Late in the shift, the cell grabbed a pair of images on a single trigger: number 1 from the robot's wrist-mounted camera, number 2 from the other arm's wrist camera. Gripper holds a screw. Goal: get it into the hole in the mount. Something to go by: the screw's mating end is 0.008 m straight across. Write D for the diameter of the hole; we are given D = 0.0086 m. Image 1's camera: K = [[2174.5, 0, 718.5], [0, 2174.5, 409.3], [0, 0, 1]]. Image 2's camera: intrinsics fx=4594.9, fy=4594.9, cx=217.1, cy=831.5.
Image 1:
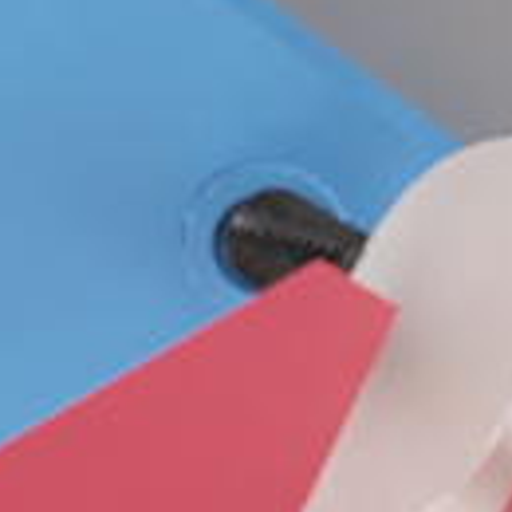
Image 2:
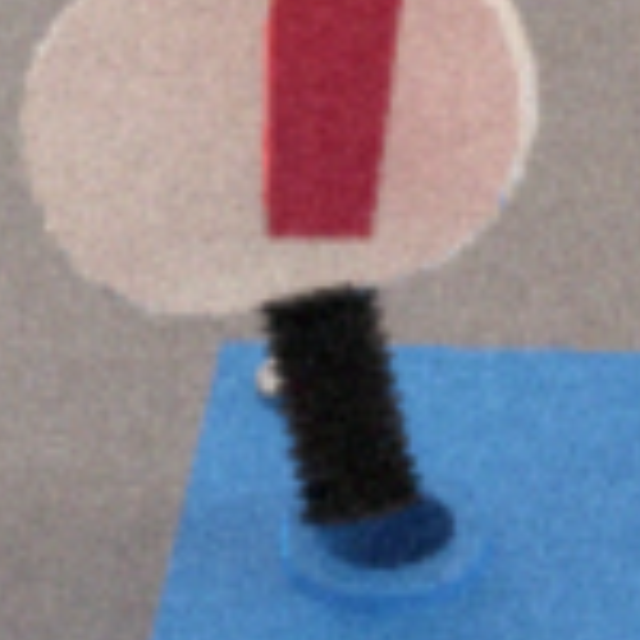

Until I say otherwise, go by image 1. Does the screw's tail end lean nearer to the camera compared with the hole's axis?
No
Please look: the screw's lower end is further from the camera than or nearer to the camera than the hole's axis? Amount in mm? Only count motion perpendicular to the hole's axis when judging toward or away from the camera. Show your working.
Image 1: leading end at x=265, y=233, hole at x=267, y=244
Image 2: leading end at x=364, y=512, hole at x=385, y=527
Let g be the gap along the axis, d the offset away from image 1's camera, and s the offset to the right in image 1
s ≈ 0.0 mm
In image 1 it looks -0.9 mm out along the axis: 0.31 g + 0.95 d = -0.9
In image 2 it looks 0.9 mm out along the axis: 0.81 g + 0.37 d + 0.46 s = 0.9
Solving: g = 1.8 mm, d = -1.5 mm
Final answer: Nearer, 1.5 mm
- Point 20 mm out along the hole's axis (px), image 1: x=283, y=331
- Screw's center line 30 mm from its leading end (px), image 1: x=499, y=376
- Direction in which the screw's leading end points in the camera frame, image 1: [-0.67, -0.38, 0.64]
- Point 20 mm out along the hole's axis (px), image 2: x=372, y=250
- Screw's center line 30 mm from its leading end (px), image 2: x=256, y=24
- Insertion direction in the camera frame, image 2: [0.06, 0.77, 0.64]
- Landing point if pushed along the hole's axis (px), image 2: x=365, y=537
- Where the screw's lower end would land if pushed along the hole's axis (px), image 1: x=264, y=225
